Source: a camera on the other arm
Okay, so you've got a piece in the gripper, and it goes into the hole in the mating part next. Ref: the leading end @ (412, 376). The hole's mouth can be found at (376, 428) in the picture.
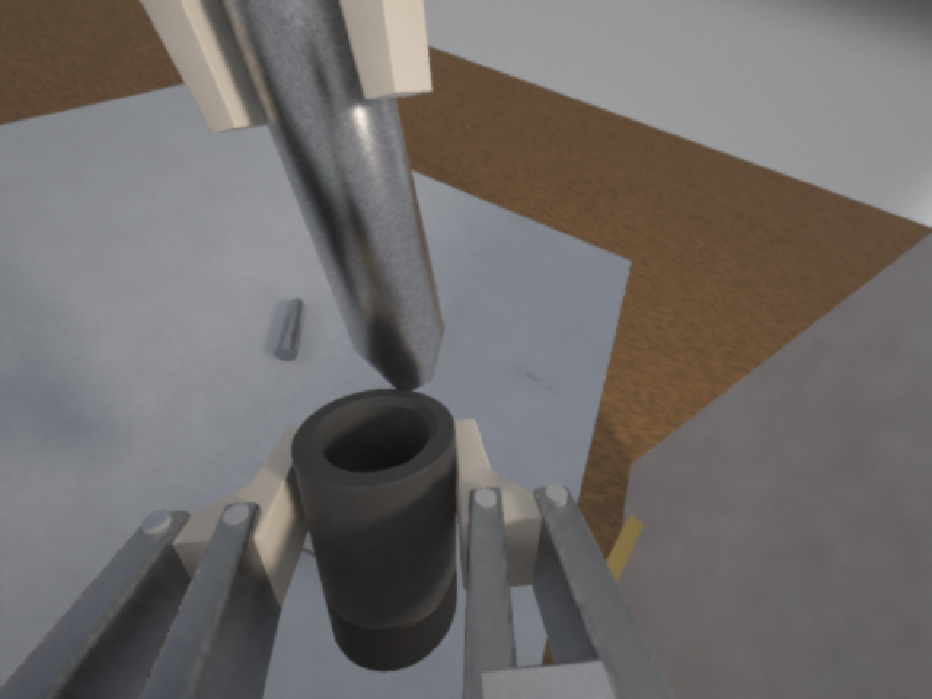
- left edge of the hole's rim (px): (320, 435)
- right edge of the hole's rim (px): (429, 422)
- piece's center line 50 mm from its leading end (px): (361, 205)
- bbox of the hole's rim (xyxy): [319, 399, 429, 465]

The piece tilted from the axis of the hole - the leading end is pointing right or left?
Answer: right

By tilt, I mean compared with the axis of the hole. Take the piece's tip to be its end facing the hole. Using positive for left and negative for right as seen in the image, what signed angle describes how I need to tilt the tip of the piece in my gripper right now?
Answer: 11°
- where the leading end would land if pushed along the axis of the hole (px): (413, 383)
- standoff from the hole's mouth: 3 mm

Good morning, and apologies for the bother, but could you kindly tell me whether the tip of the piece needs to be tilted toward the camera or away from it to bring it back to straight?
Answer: Toward

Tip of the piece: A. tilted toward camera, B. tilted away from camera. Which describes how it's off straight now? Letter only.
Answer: B
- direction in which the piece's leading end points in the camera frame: [0.17, 0.83, 0.53]

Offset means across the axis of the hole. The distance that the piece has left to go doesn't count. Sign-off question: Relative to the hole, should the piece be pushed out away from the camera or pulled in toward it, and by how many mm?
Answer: In toward the camera, 20 mm

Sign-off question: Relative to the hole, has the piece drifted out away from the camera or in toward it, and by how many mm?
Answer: Out away from the camera, 20 mm
